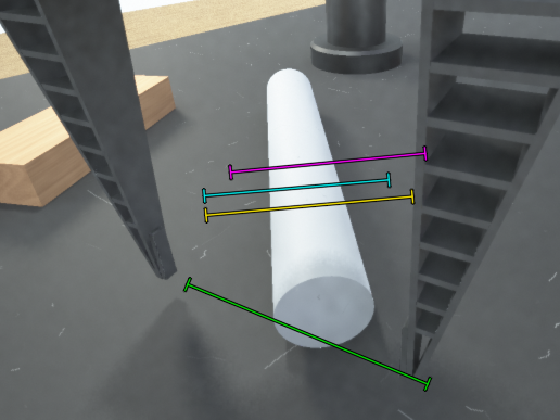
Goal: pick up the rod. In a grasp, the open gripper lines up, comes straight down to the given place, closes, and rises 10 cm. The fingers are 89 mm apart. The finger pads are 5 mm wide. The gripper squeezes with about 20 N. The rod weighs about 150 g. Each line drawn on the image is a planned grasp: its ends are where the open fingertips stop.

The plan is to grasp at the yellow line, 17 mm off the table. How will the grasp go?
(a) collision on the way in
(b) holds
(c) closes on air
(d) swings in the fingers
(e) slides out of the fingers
b
